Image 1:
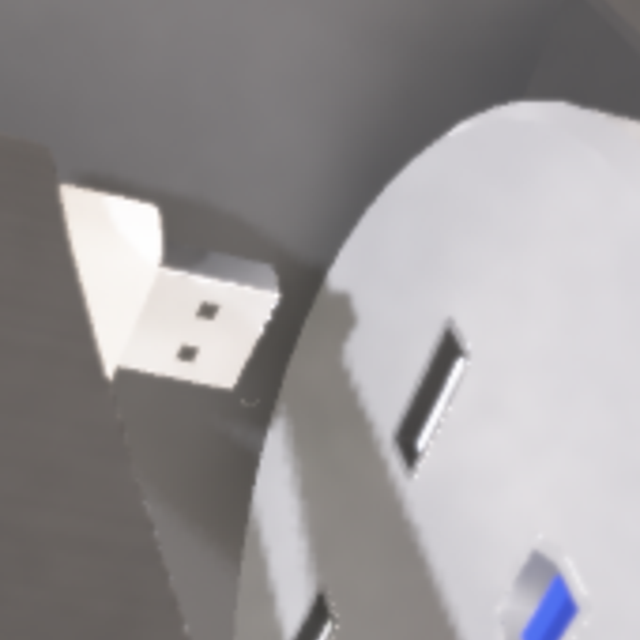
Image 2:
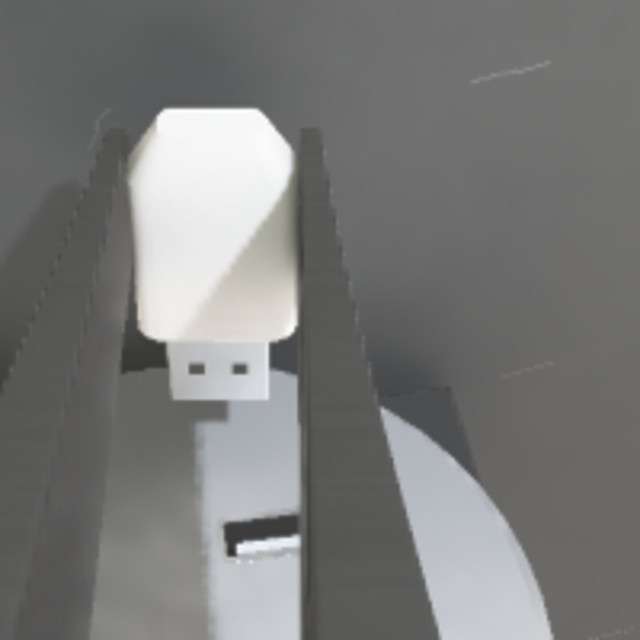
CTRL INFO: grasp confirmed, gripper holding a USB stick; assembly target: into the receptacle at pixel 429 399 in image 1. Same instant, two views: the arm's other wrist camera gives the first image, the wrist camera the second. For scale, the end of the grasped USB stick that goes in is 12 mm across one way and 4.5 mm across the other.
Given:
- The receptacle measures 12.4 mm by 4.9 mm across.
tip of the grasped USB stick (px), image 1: (253, 328)
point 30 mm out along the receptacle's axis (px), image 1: (96, 346)
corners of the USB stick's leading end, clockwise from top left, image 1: (274, 264), (281, 296), (232, 391), (228, 358)
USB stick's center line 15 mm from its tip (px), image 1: (97, 294)
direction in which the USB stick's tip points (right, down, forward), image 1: [0.96, 0.21, 0.18]
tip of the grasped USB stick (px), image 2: (220, 387)
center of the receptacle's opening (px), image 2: (274, 533)
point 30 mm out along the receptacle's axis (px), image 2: (272, 376)
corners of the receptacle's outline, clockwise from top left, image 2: (222, 523), (321, 510), (327, 544), (226, 557)
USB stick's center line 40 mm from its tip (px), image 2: (211, 125)
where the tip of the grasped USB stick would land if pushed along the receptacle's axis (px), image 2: (223, 442)
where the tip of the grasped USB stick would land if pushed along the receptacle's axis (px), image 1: (364, 347)
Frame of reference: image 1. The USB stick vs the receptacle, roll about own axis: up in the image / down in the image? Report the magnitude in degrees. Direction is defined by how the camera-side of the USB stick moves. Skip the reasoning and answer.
down, 8°
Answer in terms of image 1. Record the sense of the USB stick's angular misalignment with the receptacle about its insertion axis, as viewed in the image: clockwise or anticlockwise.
clockwise
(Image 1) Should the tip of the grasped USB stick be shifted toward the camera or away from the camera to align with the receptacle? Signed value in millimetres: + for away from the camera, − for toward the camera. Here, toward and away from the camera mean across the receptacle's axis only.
-15
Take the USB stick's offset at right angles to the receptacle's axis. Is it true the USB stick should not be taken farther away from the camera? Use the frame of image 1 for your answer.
Yes
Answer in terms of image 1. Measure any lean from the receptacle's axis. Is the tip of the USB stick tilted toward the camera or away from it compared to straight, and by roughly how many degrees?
Toward the camera, 2°
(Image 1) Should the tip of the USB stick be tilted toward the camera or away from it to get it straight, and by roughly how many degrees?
Away from the camera, 2°
